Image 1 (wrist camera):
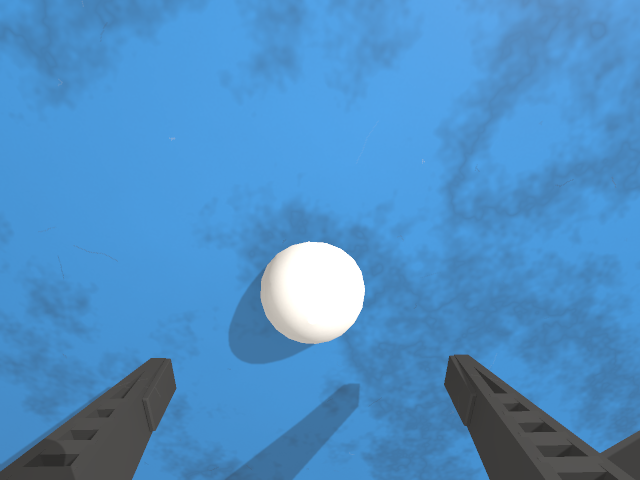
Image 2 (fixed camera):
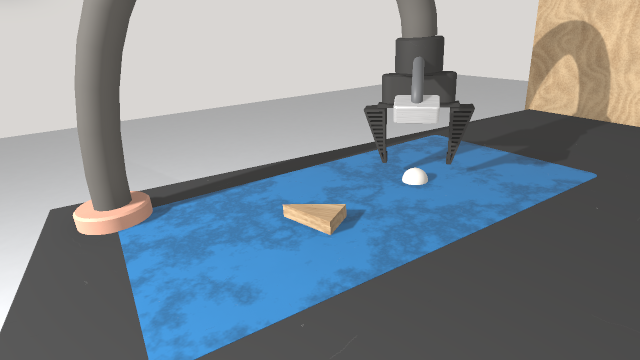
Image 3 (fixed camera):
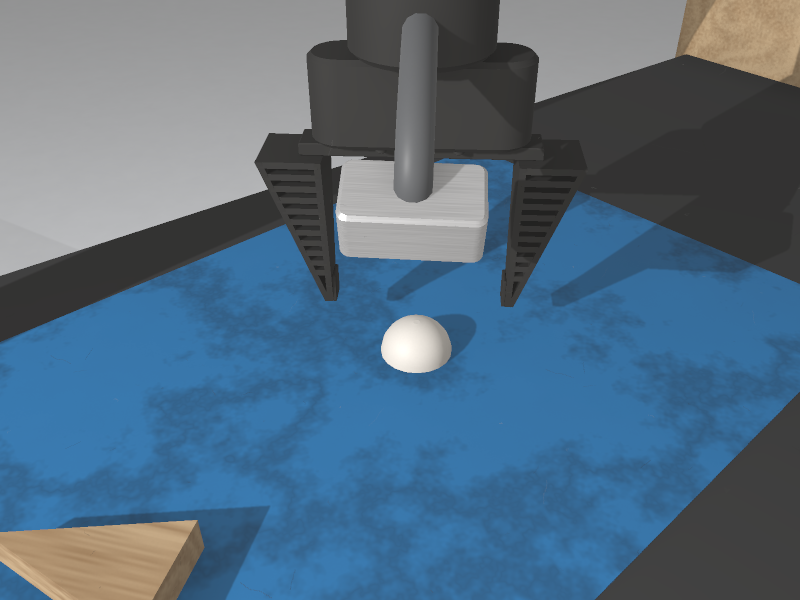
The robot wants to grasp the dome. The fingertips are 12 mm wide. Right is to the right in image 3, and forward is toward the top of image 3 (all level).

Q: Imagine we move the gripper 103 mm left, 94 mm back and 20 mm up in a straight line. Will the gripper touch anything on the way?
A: No
